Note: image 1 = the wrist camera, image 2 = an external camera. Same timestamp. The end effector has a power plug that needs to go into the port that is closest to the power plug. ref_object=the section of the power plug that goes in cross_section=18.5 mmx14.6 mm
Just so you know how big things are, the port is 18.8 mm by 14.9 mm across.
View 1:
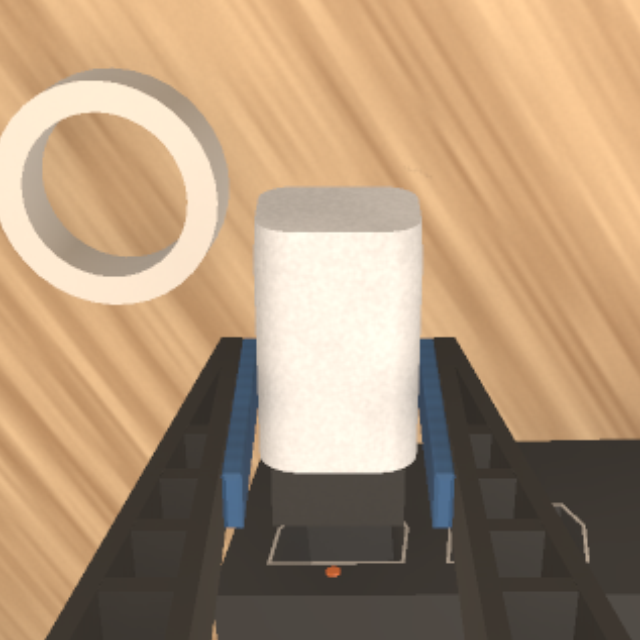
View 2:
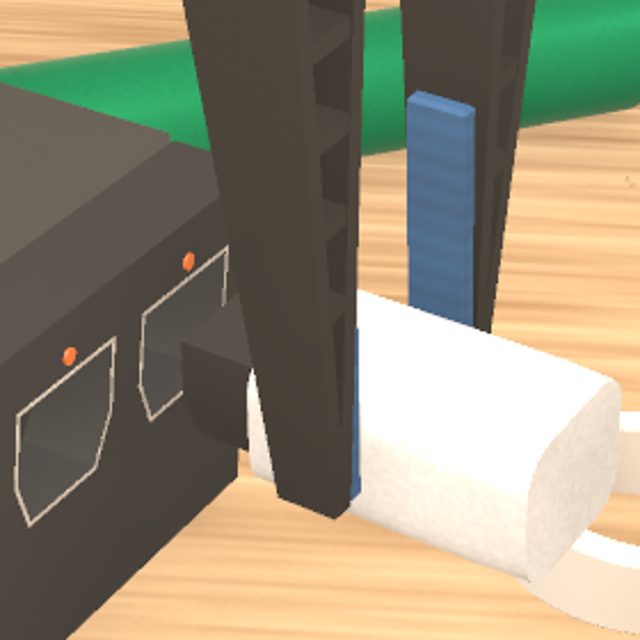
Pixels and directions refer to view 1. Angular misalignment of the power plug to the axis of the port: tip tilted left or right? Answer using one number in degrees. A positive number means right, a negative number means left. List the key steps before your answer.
Tip at [338, 499]
30 mm back along its center line: [338, 311]
If it were straight, that would be at [319, 308]
The difference has a component of 18.2 px right
At about 7.36 px/mm, that's 18.2 / 7.36 = 2.5 mm
Its back end leans asin(2.5 / 30) = 5° that way, so its tip points left
Answer: -5
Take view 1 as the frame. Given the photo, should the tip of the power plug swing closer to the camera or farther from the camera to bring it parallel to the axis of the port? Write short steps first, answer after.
If it were straight, the power plug would be seen about 60° from end-on
It's seen about 57° from end-on
Its back end leans 60 - 57 = 3° closer to the camera, so its tip points farther from the camera
Answer: Closer
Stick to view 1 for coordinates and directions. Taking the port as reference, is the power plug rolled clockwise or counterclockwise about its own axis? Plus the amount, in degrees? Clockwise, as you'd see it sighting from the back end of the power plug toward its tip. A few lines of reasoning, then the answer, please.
Across its tip, its midline runs from [274, 499] to [401, 499]
Matched to the port, that would run from [275, 495] to [401, 503]
So it's rolled about 7° counterclockwise
Answer: Counterclockwise, 7 degrees
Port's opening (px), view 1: [341, 534]
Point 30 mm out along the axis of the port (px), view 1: [323, 349]
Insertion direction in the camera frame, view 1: [0.08, 0.90, 0.42]
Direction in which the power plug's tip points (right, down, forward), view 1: [0.00, 0.89, 0.46]
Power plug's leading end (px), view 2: [227, 353]
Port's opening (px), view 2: [182, 338]
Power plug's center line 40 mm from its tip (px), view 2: [535, 466]
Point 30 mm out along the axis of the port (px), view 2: [415, 417]
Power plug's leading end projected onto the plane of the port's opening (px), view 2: [182, 338]
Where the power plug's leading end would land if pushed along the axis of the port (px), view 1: [341, 534]
